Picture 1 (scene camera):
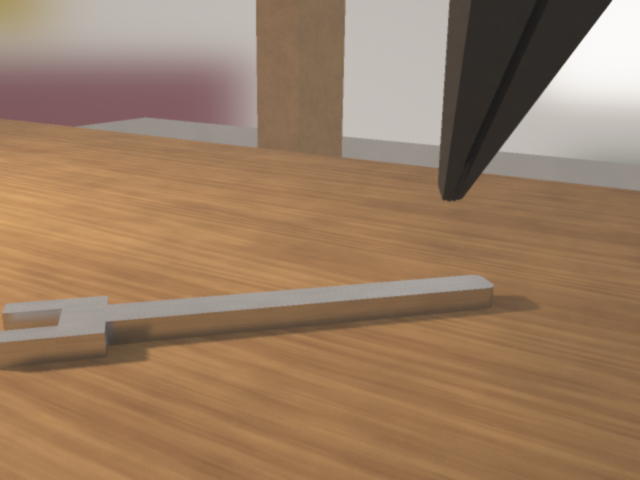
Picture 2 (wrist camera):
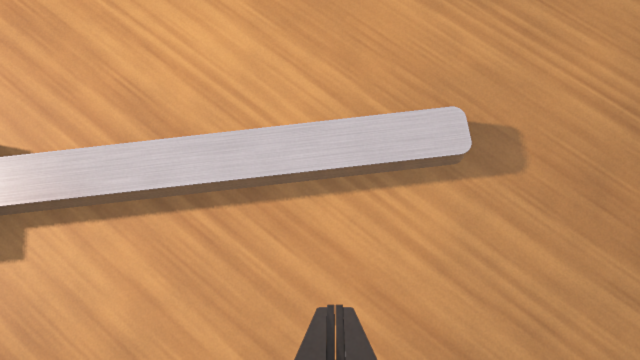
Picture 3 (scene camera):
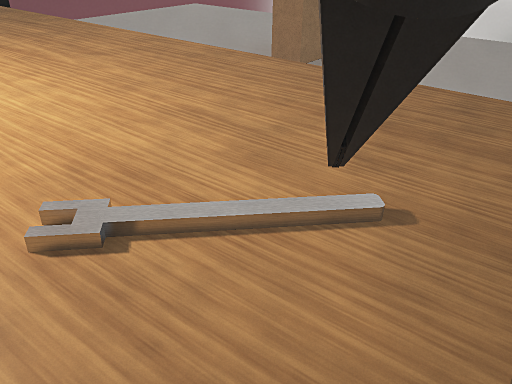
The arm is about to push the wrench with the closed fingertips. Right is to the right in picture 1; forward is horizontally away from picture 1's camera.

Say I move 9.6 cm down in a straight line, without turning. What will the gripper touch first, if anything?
The table
